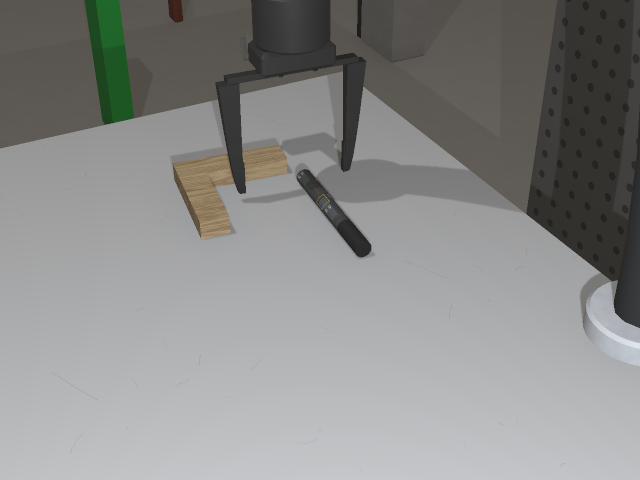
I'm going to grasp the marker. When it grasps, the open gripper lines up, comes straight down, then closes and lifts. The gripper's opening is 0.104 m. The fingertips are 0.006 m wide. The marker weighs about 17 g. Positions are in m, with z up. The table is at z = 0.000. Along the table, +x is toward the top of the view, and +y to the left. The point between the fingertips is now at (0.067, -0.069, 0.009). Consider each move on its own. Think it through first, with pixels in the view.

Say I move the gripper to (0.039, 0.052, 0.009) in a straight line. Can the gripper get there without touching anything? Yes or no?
Path of the gripper's tip: (294, 181) to (169, 196)
Height above the table: 0.009 m to 0.009 m
After 0.021 m, a finger hits the L-shaped block at (213, 186).
Answer: No

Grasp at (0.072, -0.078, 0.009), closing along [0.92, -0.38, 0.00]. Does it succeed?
Open fingertips: (282, 204) and (323, 155)
Their height above the table: 0.009 m
Way in: clear.
The fingers overlap it by 0.007 m from their tips.
They meet a corner or a slope.
That's too steep for friction to hold.
Answer: No.

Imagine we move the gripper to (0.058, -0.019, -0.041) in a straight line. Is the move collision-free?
Path of the gripper's tip: (294, 181) to (245, 228)
Height above the table: 0.009 m to -0.041 m
After 0.013 m, a finger hits the table at (335, 180).
Answer: No.
